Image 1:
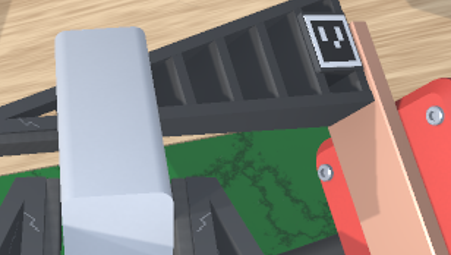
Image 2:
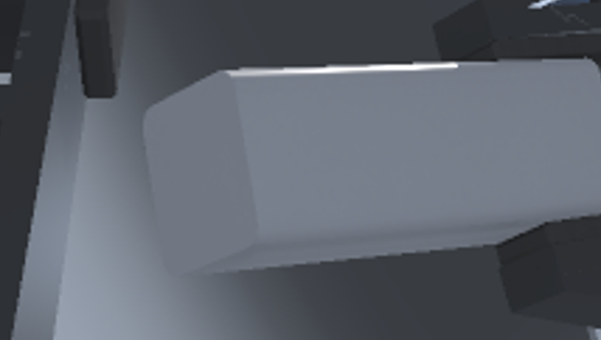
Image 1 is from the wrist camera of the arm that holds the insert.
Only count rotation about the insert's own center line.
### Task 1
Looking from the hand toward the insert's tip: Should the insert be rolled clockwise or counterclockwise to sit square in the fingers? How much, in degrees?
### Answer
clockwise, 3 degrees
